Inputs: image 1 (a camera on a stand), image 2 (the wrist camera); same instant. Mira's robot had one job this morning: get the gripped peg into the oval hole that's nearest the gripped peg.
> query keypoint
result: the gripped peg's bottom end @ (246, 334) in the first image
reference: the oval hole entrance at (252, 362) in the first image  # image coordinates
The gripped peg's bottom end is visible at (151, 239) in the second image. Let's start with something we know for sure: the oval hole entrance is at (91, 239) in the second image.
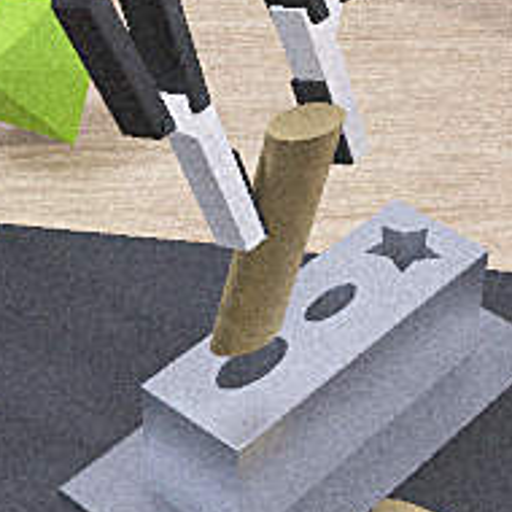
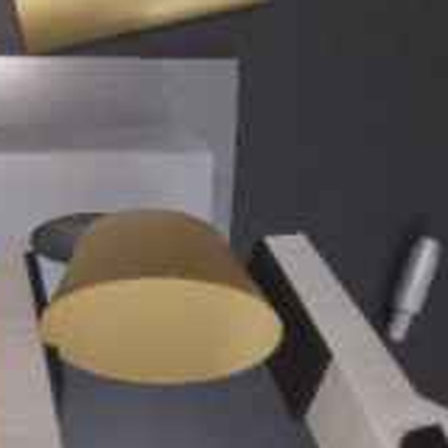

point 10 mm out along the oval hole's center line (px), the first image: (252, 343)
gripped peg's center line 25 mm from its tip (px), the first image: (262, 279)
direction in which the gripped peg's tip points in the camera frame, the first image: [-0.21, 0.75, 0.62]
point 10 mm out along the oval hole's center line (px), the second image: (96, 249)
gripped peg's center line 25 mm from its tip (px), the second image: (153, 256)
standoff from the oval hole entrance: 26.5 mm
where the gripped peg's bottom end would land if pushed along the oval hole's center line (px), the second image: (132, 215)
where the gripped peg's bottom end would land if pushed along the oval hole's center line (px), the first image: (245, 388)

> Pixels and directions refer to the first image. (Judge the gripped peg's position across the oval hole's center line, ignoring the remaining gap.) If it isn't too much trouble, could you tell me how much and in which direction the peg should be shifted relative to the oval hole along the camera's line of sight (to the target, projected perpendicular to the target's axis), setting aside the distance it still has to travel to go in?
13.4 mm away from the camera

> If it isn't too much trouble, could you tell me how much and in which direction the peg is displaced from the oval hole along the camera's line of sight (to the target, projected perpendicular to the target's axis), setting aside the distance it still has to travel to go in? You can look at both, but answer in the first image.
13.4 mm toward the camera

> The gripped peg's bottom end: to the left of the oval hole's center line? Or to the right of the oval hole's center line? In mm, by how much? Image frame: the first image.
2.3 mm left

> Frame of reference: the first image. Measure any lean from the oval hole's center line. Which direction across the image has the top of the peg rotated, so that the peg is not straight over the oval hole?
Right

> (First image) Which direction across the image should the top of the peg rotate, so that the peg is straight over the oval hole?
Left

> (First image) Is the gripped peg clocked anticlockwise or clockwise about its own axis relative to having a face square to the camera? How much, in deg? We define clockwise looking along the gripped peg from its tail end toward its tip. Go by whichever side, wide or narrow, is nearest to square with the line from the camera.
32° clockwise

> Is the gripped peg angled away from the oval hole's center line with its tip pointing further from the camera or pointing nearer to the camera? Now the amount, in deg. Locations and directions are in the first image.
4° nearer

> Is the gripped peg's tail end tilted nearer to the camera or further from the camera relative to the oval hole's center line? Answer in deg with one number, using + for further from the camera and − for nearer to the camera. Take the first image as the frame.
4
